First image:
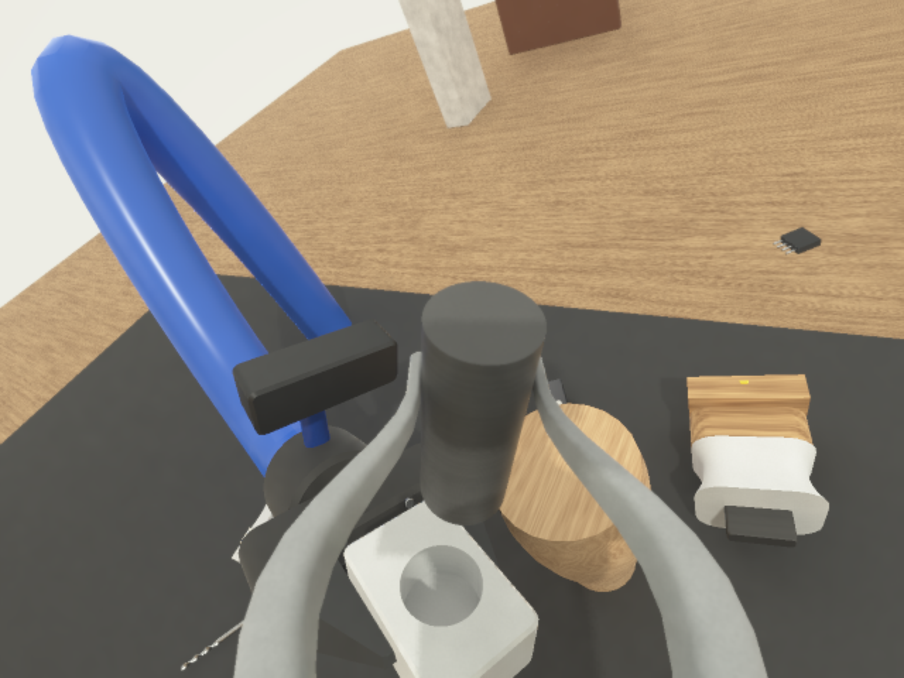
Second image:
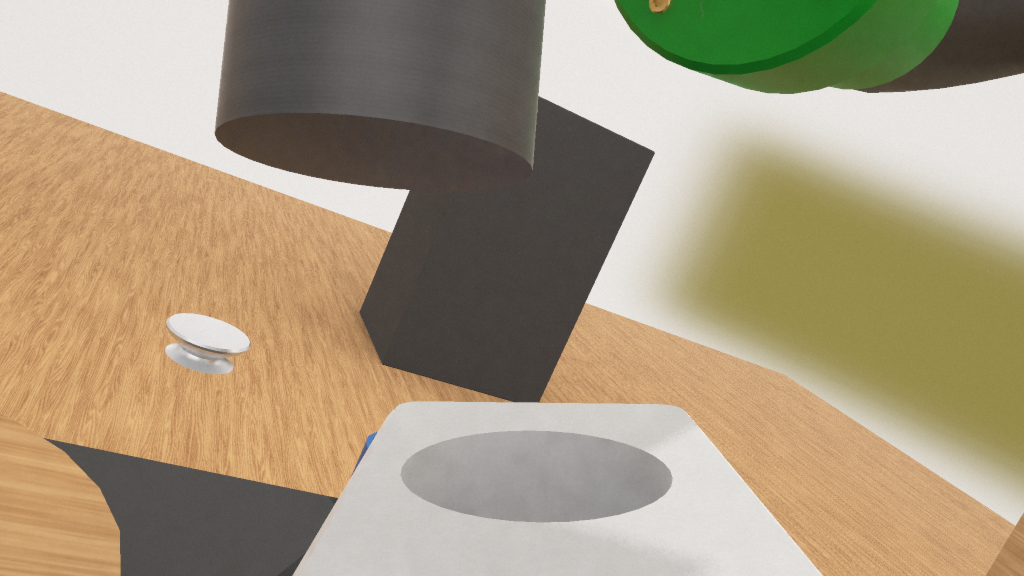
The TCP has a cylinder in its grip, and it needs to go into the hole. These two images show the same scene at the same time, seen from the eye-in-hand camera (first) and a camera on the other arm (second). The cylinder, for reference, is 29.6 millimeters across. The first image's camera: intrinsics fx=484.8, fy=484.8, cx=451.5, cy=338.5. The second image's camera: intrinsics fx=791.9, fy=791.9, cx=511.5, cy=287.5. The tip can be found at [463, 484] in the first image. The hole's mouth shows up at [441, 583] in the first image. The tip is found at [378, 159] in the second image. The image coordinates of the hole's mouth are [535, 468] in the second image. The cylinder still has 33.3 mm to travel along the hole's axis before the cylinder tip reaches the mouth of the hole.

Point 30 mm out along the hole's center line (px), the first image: [440, 531]
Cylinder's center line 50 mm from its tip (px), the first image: [475, 391]
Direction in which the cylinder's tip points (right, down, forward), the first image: [-0.05, 0.72, 0.70]
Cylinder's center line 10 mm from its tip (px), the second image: [388, 57]
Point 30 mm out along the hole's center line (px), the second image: [540, 197]
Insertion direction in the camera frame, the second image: [-0.01, 0.99, 0.11]
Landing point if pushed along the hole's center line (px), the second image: [380, 495]
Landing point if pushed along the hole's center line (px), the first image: [462, 541]

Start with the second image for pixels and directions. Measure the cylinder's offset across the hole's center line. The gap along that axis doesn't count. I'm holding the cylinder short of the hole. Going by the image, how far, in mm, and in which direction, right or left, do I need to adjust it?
16.3 mm, right

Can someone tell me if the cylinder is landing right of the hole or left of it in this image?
It's landing left of it.

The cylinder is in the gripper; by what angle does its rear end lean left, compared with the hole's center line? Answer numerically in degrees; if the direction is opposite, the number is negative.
-4

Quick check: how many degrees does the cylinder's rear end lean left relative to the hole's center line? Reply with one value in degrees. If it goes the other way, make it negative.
-4

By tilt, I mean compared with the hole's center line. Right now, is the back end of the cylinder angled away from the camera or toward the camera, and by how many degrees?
Away from the camera, 10 degrees

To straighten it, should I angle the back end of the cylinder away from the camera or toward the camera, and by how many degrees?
Toward the camera, 10 degrees

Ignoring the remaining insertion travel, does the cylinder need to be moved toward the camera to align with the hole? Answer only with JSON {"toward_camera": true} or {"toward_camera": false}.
{"toward_camera": false}

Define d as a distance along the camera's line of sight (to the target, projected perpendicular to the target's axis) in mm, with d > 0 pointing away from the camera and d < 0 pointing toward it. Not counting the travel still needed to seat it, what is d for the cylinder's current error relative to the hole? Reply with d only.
-7.7
